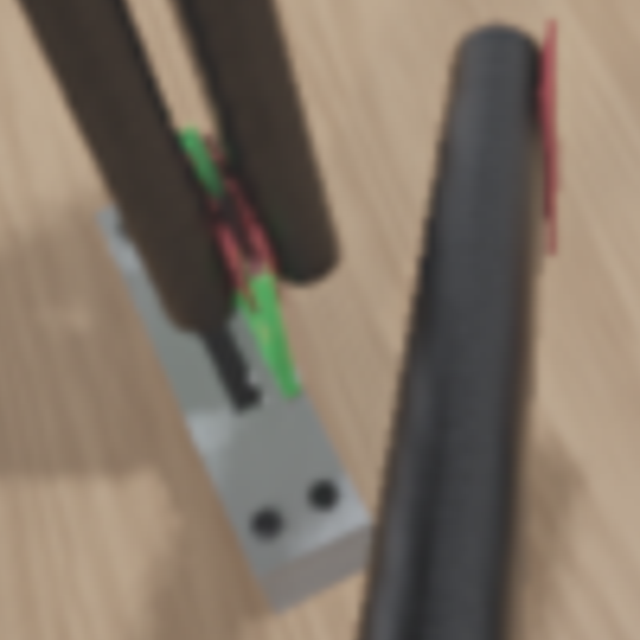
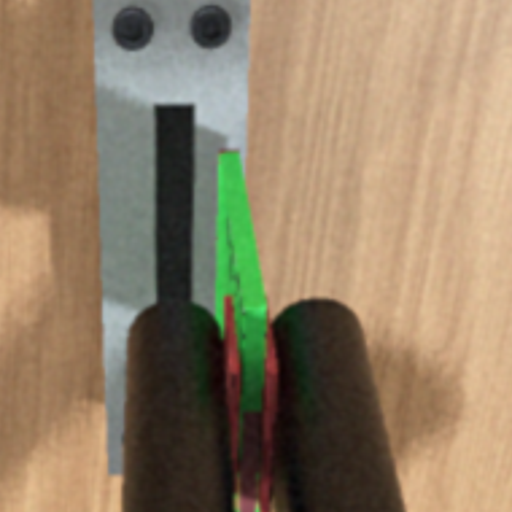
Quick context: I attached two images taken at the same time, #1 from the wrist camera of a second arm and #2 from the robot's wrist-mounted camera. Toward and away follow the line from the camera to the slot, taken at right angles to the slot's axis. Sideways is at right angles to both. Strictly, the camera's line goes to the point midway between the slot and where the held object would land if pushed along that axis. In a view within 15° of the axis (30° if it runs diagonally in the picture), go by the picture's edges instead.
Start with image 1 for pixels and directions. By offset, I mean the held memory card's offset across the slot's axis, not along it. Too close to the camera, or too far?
Too close.

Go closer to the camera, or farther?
Farther.

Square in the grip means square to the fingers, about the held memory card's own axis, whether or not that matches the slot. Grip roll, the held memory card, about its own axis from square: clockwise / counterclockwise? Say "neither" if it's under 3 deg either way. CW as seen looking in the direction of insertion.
neither

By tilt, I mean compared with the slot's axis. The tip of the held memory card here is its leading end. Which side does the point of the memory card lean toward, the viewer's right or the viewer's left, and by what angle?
The viewer's left, 2°

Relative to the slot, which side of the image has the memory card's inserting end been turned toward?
Left

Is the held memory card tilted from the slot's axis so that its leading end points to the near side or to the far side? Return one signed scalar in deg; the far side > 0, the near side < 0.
+2

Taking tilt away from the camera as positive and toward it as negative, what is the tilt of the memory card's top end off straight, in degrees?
-2°

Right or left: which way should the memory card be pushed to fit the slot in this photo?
It should be pushed to the left.

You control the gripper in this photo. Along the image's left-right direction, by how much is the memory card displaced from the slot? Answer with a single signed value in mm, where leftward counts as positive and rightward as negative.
-5.8 mm
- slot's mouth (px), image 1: [215, 332]
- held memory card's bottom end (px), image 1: [259, 326]
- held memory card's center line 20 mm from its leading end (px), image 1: [237, 252]
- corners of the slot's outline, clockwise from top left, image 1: [167, 266], [195, 254], [266, 402], [236, 416]
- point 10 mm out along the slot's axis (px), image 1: [199, 296]
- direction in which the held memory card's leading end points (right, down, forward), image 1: [-0.01, 0.54, 0.84]
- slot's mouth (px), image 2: [174, 218]
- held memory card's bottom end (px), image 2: [226, 250]
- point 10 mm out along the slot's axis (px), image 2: [175, 260]
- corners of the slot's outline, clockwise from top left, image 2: [154, 104], [195, 103], [193, 322], [155, 322]
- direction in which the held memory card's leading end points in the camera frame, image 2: [0.01, -0.61, 0.80]
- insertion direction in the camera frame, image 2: [0.05, -0.58, 0.81]
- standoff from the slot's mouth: 1.7 mm
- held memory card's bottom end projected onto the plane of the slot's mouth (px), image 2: [225, 242]
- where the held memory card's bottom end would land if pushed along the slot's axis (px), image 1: [261, 332]
